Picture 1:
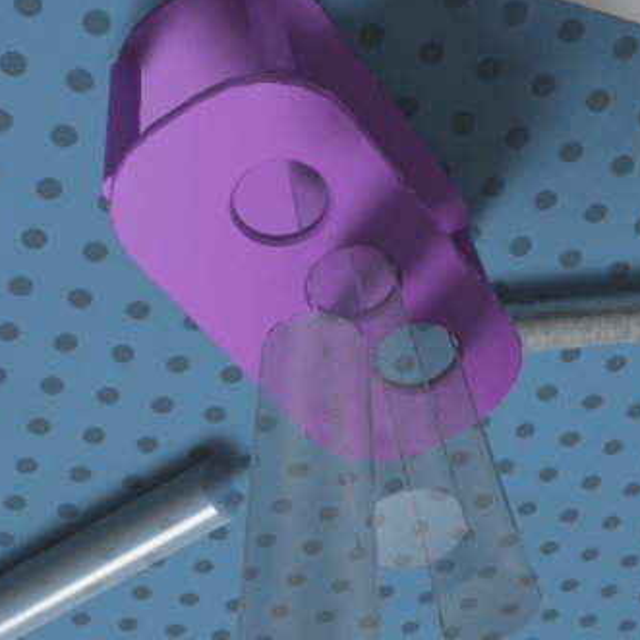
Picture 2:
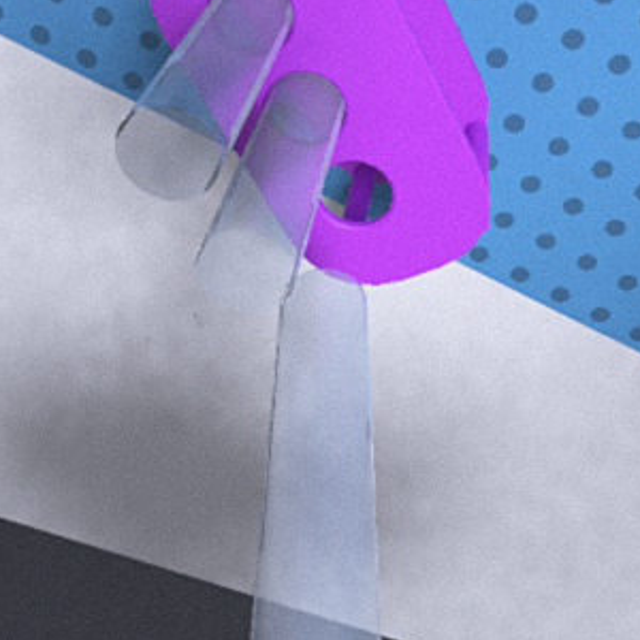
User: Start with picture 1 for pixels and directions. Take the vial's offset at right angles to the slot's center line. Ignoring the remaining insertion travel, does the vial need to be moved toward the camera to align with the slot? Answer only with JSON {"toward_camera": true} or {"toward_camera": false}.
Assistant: {"toward_camera": true}
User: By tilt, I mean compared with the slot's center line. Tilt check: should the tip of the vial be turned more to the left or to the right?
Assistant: left
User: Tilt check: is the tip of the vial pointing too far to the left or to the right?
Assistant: right
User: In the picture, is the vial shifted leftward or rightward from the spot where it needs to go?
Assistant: It's shifted rightward.
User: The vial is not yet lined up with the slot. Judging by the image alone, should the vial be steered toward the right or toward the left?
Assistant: Toward the left
